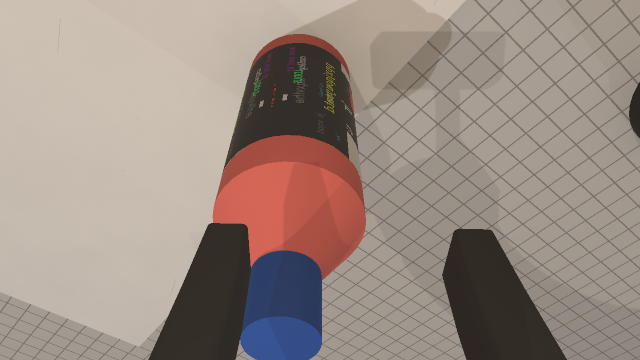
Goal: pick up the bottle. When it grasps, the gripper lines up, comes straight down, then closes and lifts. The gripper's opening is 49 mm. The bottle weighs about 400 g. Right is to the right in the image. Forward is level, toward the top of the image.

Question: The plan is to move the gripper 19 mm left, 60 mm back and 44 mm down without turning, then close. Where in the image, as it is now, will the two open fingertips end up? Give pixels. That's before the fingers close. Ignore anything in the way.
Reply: (227, 279) and (352, 282)

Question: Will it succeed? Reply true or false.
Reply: true

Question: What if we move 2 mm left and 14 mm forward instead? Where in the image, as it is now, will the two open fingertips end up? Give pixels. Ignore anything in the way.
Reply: (237, 207) and (449, 212)

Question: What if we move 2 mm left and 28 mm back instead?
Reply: (250, 321) and (424, 325)

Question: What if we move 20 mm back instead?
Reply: (255, 301) and (436, 305)
